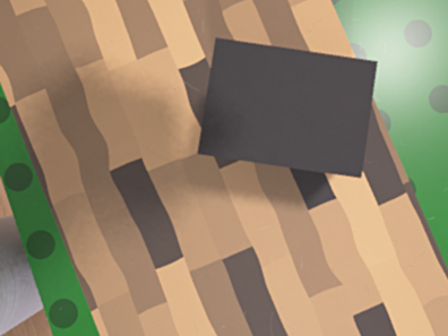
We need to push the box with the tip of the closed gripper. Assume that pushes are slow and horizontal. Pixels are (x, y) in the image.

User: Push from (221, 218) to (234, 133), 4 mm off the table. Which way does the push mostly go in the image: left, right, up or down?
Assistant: up

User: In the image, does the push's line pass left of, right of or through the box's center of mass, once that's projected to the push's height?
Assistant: Left of it

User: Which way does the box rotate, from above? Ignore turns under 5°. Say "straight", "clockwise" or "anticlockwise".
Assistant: clockwise
